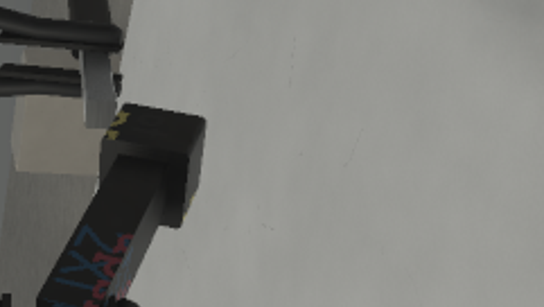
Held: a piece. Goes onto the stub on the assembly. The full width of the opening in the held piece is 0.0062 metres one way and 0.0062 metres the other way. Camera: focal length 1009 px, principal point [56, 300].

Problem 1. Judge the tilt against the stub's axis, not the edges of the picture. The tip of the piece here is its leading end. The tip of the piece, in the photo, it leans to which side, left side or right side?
right

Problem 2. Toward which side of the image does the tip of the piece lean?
Right

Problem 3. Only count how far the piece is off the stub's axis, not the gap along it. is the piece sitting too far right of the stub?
yes

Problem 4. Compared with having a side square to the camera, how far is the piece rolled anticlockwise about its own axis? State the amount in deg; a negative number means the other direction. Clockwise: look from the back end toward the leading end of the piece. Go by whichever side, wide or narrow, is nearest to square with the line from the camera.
19

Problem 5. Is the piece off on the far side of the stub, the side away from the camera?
Yes

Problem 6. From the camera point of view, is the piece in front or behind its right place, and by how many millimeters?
Behind, 5.1 mm

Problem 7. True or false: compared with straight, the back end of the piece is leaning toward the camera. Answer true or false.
false

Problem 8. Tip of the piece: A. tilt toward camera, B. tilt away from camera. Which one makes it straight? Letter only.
B
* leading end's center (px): [161, 146]
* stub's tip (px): [101, 114]
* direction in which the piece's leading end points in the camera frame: [0.33, -0.61, 0.72]
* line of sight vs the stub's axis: 23 degrees
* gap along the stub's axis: 8.2 mm
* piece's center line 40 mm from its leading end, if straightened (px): [186, 256]
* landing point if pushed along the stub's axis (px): [157, 128]
